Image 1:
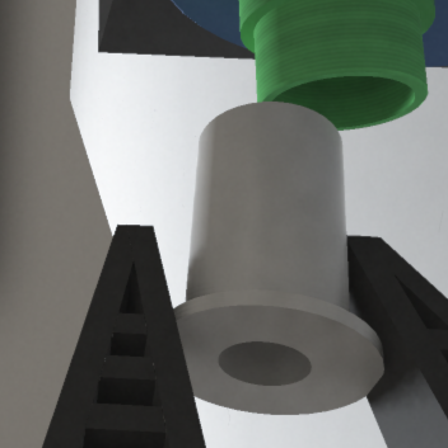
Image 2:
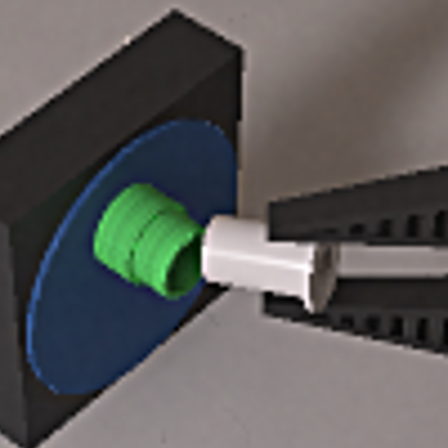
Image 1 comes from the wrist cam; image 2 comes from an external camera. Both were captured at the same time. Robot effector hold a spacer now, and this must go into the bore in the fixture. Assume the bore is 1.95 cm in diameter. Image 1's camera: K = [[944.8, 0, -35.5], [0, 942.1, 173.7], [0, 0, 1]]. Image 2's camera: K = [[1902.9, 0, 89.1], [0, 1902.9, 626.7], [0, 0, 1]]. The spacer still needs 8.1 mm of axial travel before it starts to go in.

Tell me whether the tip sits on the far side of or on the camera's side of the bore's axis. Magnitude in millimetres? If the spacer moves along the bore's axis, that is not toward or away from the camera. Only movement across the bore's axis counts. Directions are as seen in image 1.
Camera's side, 5.2 mm
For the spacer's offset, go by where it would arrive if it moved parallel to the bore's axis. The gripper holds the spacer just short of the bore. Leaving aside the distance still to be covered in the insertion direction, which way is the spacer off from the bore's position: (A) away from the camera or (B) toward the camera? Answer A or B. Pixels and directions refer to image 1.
B
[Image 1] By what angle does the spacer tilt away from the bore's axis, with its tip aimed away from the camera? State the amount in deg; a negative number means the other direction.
22
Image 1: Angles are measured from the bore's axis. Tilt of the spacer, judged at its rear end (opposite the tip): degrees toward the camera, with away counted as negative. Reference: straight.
22°
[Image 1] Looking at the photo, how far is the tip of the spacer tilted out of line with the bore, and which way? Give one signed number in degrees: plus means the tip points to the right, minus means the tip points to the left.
2°
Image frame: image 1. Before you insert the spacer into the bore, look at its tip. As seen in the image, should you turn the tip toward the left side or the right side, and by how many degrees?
The left side, 2 degrees
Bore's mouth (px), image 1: [340, 103]
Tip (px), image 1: [268, 149]
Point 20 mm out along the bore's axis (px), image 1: [350, 238]
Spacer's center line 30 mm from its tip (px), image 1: [264, 335]
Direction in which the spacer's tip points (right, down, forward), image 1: [0.21, -0.77, 0.60]
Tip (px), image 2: [214, 248]
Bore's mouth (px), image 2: [189, 265]
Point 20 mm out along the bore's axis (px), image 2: [240, 298]
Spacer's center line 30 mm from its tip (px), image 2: [312, 264]
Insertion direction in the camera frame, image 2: [-0.73, -0.56, 0.40]
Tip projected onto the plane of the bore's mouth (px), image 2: [193, 234]
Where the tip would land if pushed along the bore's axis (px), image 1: [266, 95]
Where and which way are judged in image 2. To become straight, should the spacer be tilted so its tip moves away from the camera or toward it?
It should be tilted so its tip moves away from the camera.
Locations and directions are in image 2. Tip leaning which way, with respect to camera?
Toward the camera.
